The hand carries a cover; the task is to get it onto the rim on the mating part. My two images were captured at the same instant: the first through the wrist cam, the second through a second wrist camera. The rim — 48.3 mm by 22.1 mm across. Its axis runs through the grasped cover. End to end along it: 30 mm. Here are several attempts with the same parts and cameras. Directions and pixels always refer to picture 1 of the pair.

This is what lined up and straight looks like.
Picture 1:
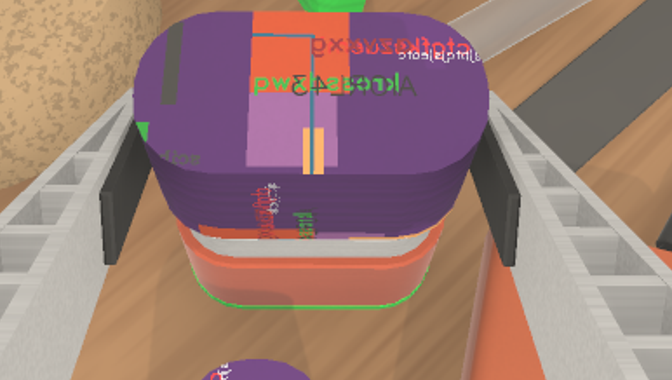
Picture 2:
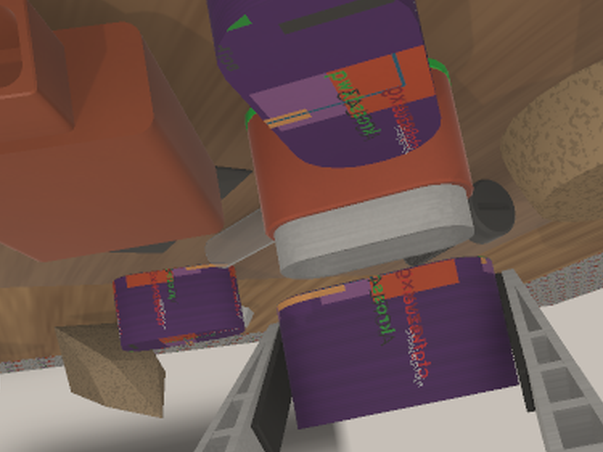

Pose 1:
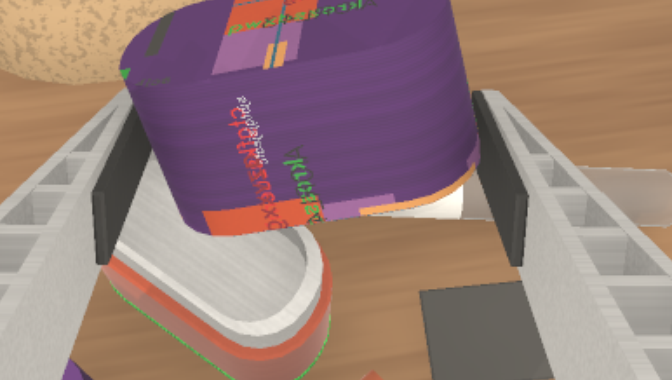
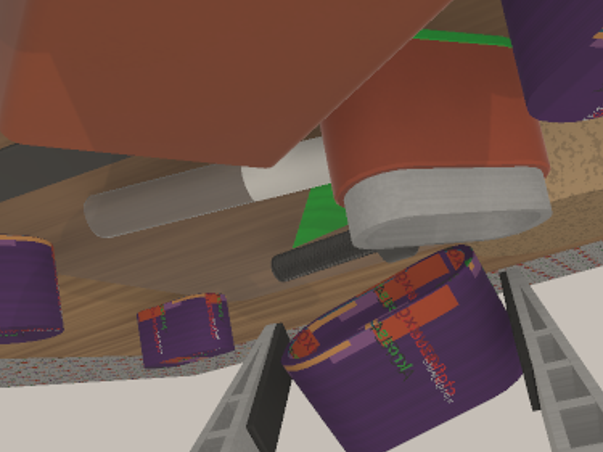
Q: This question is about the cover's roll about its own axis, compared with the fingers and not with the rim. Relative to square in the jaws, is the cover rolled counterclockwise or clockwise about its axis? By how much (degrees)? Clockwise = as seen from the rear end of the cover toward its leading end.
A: 4° clockwise

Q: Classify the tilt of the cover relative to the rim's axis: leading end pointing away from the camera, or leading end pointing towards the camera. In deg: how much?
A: 32° towards

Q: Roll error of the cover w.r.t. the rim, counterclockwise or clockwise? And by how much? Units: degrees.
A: 34° counterclockwise
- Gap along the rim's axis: 11 mm

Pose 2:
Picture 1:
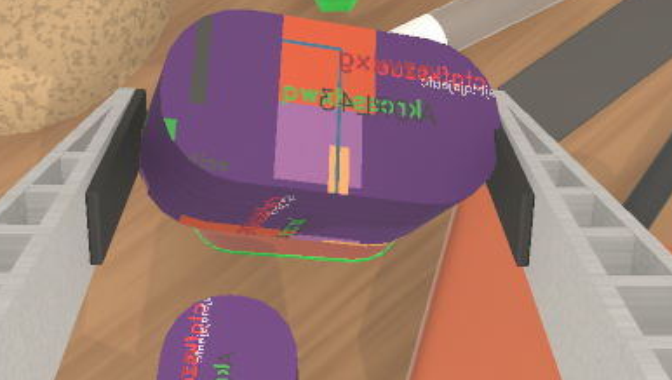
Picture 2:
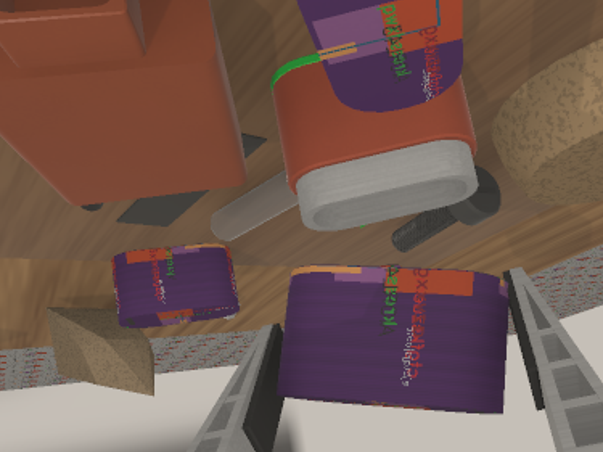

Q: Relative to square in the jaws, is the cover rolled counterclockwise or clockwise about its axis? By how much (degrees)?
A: 2° clockwise

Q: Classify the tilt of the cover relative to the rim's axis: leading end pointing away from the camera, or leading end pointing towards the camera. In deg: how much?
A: 4° away

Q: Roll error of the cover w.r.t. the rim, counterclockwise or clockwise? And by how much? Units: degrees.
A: 2° counterclockwise
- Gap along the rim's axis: 24 mm
